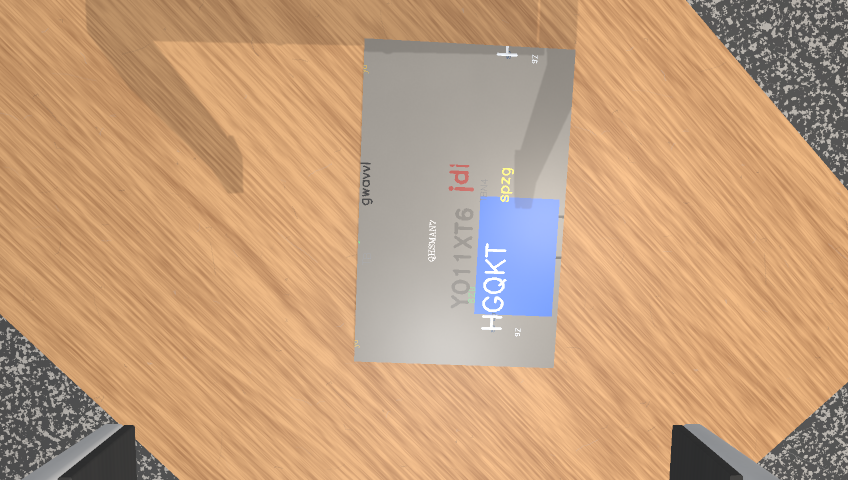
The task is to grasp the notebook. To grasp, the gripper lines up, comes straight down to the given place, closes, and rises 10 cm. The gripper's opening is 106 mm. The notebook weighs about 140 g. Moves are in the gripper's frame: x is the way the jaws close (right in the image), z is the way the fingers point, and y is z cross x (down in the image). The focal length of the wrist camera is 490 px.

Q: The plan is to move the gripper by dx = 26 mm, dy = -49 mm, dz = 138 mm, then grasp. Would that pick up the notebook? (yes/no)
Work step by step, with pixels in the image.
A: Open fingertips: [351, 201] and [575, 204]
Their height above the table: 5 mm
Way in: clear.
The fingers overlap it by 8 mm from their tips.
Width at the pads: 93 mm
Once gripped, the pads press on it head-on.
Weight: about 140 g
Center of mass: [461, 208], 3 mm horizontally from the middle of where it's gripped
The pads can hold that.
Answer: yes

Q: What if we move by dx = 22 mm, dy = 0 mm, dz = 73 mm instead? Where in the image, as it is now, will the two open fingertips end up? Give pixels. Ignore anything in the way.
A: [319, 346] and [622, 347]

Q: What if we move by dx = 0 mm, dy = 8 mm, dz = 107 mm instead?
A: [280, 339] and [534, 340]

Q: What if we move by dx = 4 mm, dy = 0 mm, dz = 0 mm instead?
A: [159, 459] and [690, 458]
